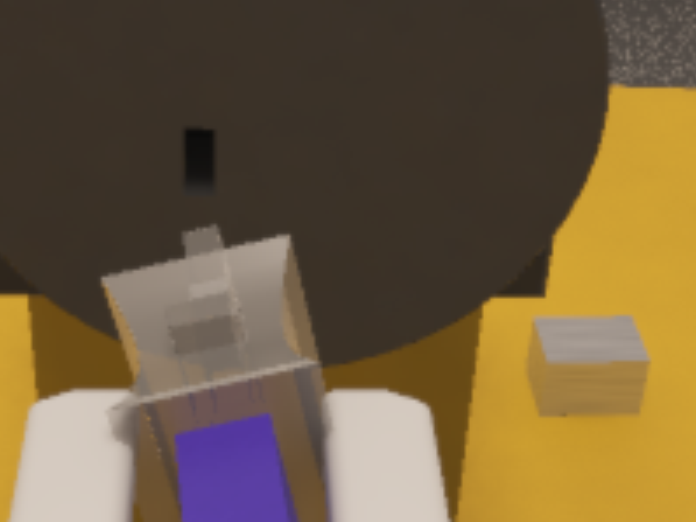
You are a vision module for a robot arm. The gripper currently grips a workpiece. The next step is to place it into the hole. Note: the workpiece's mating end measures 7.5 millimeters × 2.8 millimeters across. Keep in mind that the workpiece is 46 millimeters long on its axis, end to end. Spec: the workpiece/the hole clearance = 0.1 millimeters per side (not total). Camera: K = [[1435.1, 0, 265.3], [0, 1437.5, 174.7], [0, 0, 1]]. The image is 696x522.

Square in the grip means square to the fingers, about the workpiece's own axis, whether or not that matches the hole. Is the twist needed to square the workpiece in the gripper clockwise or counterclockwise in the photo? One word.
clockwise
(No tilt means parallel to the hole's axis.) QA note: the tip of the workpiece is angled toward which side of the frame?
Left
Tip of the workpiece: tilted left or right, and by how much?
Left by 6°
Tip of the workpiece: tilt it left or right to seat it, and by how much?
Right by 6°
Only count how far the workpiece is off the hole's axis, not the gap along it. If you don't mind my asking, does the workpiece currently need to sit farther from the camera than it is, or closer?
farther
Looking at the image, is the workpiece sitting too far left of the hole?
No
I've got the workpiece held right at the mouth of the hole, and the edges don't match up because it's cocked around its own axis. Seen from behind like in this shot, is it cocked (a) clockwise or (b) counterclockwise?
b
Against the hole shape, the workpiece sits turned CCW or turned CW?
CCW
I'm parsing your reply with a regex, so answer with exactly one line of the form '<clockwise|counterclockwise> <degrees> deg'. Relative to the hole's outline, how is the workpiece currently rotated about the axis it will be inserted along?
counterclockwise 12 deg
